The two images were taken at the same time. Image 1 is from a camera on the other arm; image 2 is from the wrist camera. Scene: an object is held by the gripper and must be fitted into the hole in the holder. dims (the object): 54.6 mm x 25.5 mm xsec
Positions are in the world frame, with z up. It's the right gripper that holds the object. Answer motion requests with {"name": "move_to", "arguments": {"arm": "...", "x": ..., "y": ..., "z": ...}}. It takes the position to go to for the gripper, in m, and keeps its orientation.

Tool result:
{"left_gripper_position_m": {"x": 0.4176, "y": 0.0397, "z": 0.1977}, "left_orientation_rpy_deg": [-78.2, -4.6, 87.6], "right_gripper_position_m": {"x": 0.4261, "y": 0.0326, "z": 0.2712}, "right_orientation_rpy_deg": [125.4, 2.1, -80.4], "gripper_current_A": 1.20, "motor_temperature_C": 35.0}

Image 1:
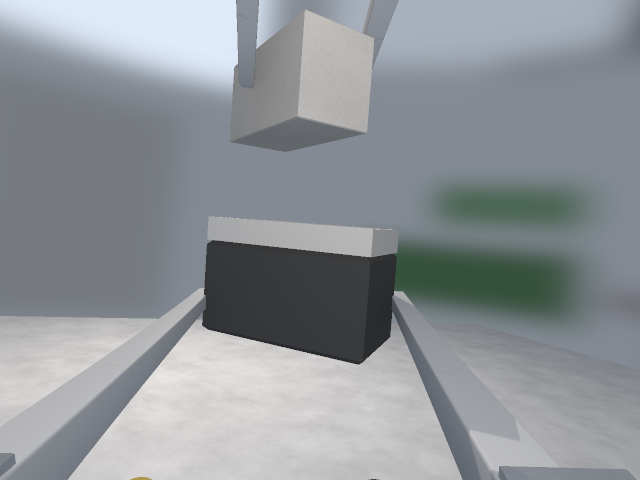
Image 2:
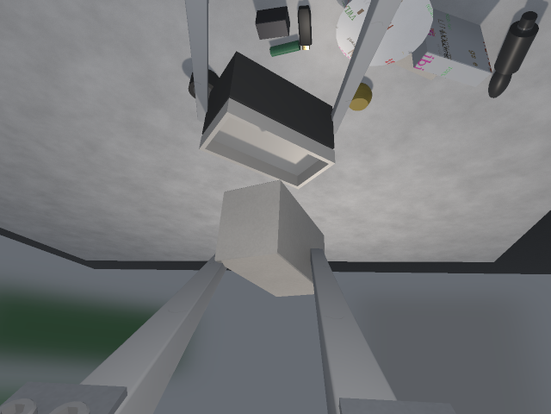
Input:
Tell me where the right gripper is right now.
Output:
{"x": 0.4261, "y": 0.0326, "z": 0.2712}
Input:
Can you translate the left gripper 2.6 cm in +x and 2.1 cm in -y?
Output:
{"name": "move_to", "arguments": {"arm": "left", "x": 0.4436, "y": 0.0187, "z": 0.1977}}
